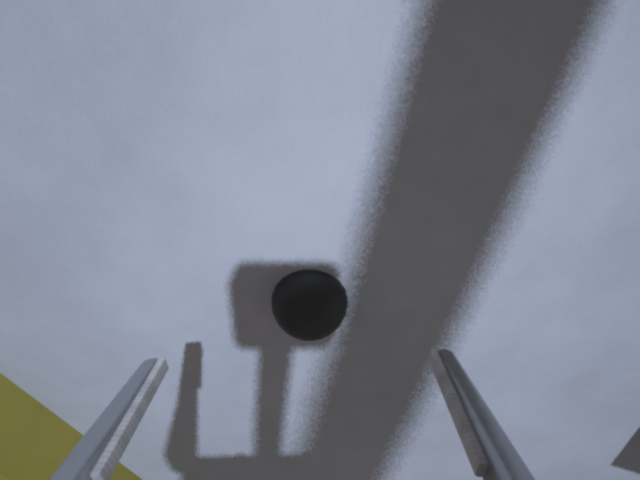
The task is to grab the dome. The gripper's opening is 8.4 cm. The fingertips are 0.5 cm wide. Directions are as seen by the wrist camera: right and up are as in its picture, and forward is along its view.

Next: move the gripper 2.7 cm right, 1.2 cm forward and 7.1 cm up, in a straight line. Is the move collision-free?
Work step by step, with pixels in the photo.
Path of the gripper's tip: [297, 358] to [373, 148]
Height above the table: 3.3 cm to -1.1 cm
After 5.8 cm, a finger hits the table at [482, 185].
Answer: No

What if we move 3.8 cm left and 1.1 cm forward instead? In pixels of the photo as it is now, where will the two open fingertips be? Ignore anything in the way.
[78, 349] and [310, 342]

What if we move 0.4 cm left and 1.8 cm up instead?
[154, 306] and [415, 298]

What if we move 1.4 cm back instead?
[142, 382] and [446, 373]

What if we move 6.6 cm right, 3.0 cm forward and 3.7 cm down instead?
[358, 419] and [559, 414]

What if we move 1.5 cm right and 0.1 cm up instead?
[214, 358] and [476, 350]
